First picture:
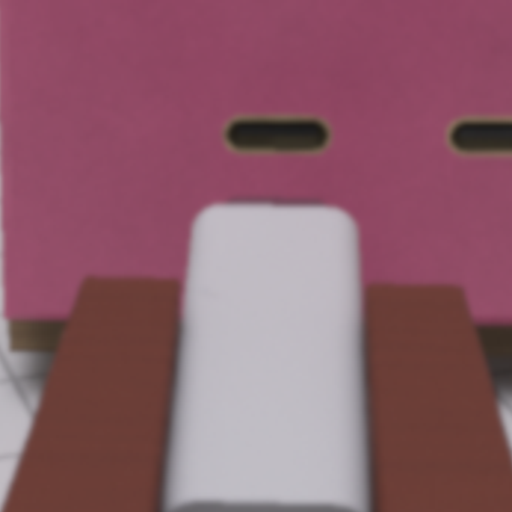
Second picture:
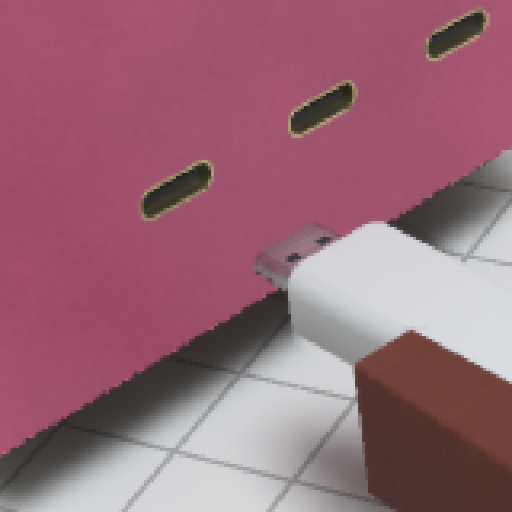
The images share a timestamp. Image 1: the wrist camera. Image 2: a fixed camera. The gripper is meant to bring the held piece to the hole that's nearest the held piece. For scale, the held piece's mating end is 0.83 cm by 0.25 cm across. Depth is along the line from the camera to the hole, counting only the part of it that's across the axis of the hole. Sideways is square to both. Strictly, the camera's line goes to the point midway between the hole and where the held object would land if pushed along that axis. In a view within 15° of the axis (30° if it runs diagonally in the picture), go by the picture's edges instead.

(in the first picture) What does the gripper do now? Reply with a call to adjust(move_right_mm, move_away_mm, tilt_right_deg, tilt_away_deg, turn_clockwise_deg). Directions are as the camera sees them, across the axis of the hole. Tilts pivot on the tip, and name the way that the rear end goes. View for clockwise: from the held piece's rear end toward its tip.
adjust(0.0, 0.0, 0, -1, -1)
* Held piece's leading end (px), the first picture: [276, 210]
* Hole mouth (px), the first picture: [277, 134]
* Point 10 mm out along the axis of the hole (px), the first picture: [276, 181]
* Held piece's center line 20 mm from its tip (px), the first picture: [272, 329]
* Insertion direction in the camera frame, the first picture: [0.01, -0.26, 0.97]
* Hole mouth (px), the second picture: [176, 190]
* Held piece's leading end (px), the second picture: [285, 247]
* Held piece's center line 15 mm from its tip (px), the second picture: [399, 309]
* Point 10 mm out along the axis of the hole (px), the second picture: [244, 225]
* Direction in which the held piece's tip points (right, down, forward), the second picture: [-0.64, -0.24, 0.73]
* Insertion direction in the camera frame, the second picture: [-0.64, -0.23, 0.73]
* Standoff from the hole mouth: 15.9 mm
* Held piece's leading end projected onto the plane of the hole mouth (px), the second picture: [177, 190]
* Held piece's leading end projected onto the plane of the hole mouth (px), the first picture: [277, 135]
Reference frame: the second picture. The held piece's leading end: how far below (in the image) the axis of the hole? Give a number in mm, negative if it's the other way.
0.0
